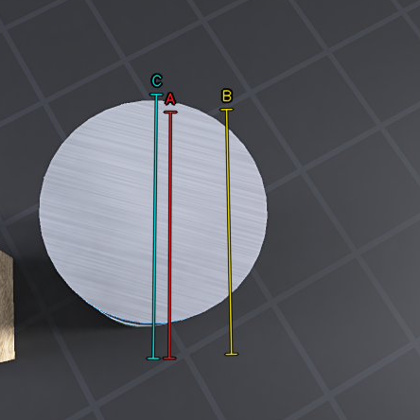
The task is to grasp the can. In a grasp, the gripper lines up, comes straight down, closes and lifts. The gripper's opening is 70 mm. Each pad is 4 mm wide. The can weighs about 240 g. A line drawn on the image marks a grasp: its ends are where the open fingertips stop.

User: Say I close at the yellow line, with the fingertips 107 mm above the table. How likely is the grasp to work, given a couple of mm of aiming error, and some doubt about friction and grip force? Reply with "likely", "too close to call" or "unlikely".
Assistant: unlikely
